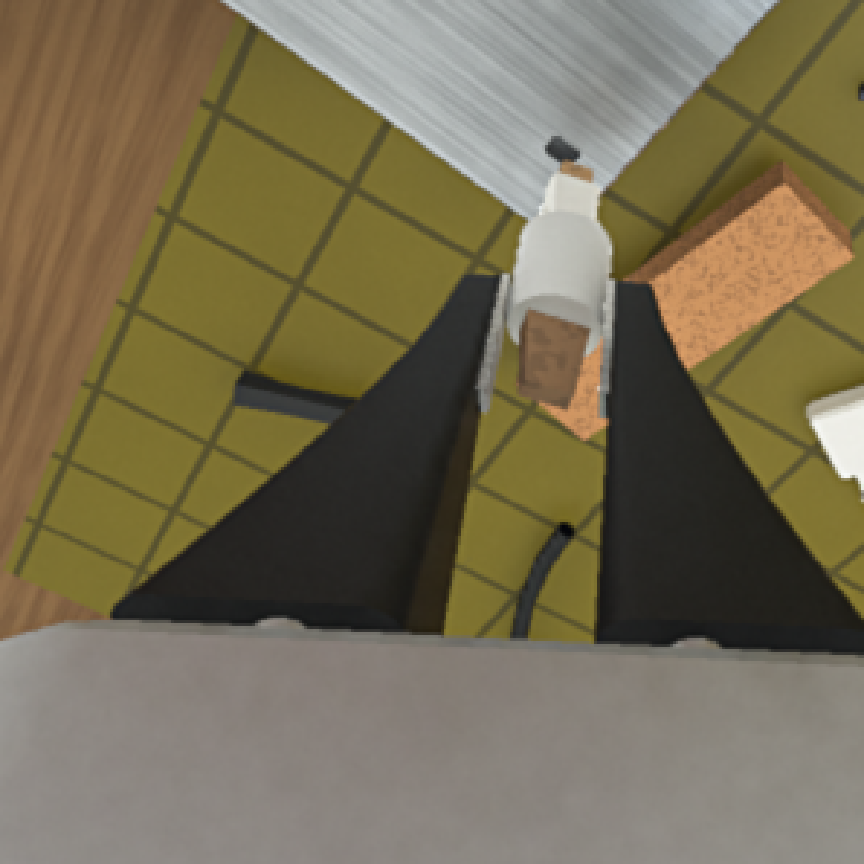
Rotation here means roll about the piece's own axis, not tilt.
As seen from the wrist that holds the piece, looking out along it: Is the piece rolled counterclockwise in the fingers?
No

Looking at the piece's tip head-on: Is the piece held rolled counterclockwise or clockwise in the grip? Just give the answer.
Counterclockwise
